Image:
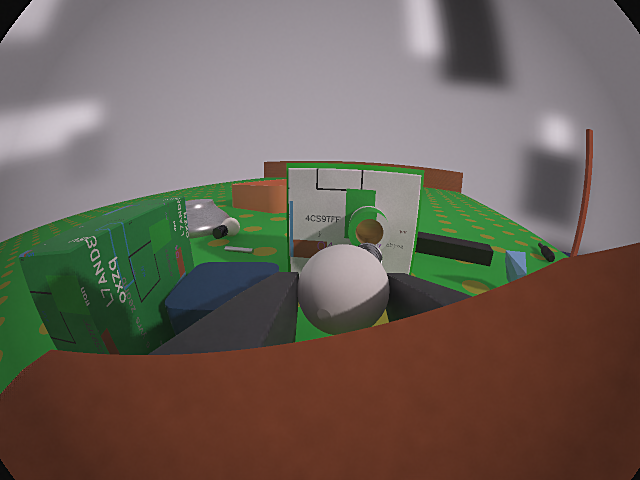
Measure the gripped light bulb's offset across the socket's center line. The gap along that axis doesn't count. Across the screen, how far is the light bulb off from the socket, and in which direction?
1.6 mm to the left
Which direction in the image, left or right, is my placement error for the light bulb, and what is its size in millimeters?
Left, 1.6 mm
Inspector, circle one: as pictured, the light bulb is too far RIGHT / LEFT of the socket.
Left
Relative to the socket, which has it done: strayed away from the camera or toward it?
away
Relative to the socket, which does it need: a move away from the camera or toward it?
toward
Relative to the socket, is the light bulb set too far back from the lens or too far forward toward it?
Too far back from the lens, 4.5 mm.
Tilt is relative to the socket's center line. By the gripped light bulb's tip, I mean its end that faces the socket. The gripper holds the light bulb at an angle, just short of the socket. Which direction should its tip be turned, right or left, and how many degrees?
Left, 17.1 degrees
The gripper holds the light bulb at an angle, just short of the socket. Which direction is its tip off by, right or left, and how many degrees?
Right, 17.1 degrees
